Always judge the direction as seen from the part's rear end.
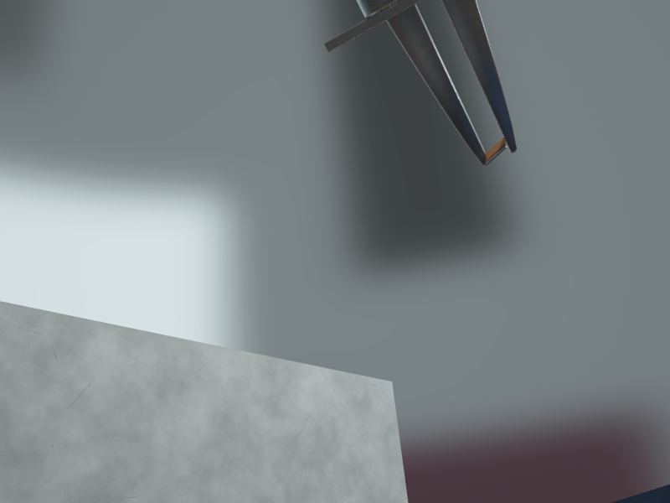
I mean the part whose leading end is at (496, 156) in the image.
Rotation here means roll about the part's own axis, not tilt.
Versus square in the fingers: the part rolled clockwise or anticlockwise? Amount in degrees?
clockwise, 17.9°
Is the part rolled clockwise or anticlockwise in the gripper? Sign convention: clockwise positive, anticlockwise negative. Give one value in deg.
17.9
